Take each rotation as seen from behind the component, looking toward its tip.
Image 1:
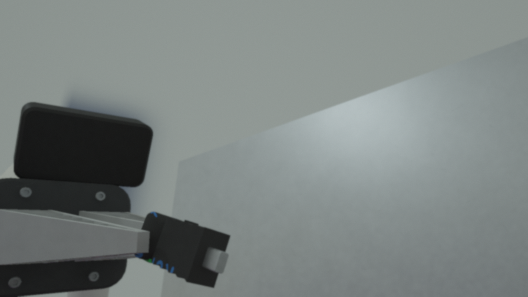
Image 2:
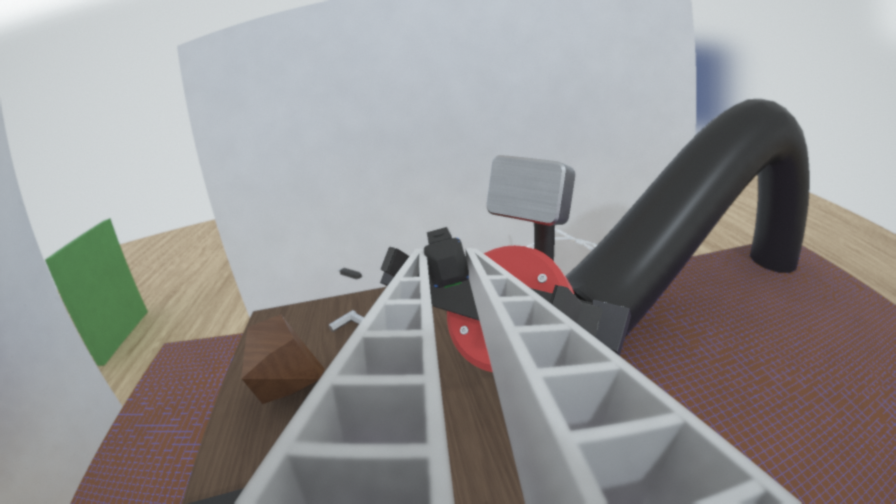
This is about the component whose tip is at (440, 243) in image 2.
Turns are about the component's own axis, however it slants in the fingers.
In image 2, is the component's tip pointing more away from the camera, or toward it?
Away
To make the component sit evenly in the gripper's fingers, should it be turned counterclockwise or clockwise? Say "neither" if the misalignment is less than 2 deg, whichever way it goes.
Clockwise
